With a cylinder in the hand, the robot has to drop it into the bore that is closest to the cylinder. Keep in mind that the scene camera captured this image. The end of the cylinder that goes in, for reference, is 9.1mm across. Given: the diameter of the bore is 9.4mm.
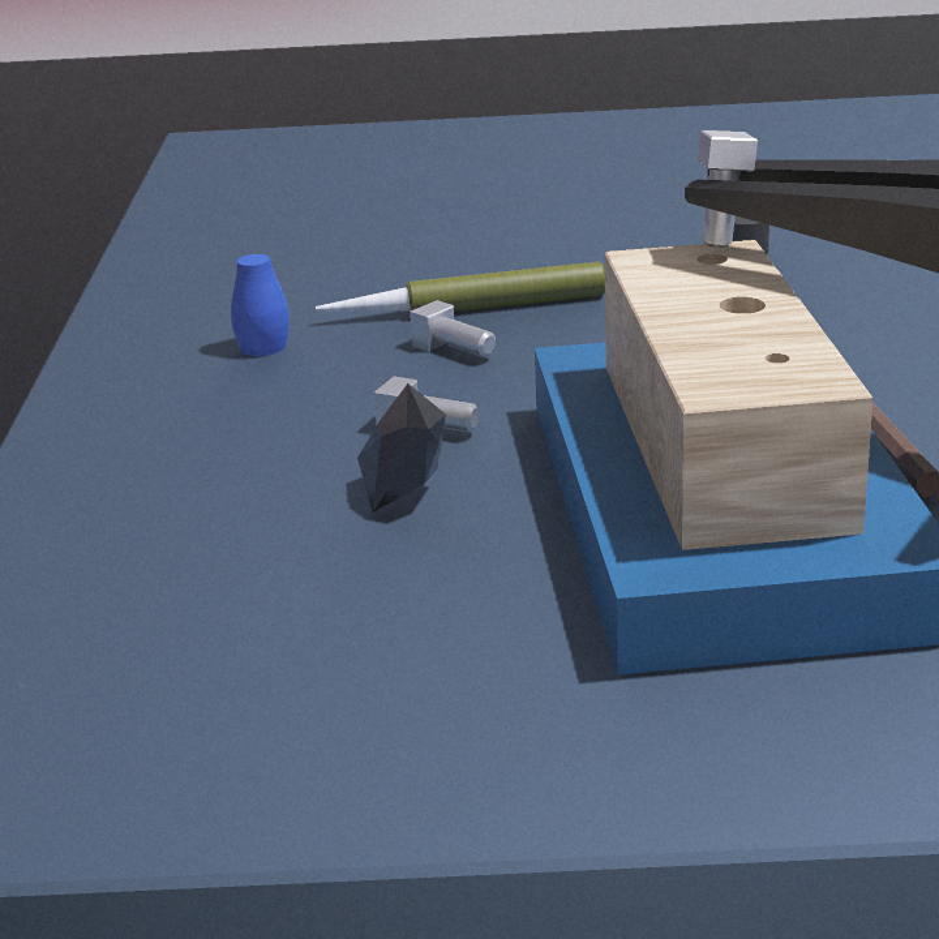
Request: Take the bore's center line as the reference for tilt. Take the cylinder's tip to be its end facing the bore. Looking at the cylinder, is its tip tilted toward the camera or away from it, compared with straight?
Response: toward
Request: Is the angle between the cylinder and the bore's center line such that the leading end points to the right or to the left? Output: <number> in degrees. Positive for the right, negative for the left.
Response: -5
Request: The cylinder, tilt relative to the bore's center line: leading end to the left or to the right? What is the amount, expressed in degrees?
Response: 5 degrees left
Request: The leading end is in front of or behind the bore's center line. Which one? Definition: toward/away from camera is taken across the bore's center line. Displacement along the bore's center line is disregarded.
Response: Behind
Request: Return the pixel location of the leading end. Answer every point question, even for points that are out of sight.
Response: (716, 245)
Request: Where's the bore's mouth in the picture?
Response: (712, 259)
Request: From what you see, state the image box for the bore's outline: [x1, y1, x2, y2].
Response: [696, 253, 727, 264]
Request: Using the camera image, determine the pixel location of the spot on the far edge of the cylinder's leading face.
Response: (716, 243)
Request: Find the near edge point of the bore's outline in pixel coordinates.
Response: (712, 264)
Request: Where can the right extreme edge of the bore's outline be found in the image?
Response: (727, 259)
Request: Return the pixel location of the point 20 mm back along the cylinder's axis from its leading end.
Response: (723, 180)
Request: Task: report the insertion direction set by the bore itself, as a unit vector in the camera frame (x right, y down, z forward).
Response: [0.05, 0.89, 0.46]
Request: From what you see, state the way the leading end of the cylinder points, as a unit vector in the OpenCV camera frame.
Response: [-0.06, 0.94, 0.34]
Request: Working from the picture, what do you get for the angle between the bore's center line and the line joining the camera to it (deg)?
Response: 70
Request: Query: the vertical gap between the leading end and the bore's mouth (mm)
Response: 3
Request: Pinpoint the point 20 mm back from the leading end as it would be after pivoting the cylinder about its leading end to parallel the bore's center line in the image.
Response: (717, 182)
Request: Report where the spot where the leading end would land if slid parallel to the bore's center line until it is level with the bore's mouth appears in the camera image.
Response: (716, 255)
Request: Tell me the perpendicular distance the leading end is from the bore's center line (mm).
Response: 3
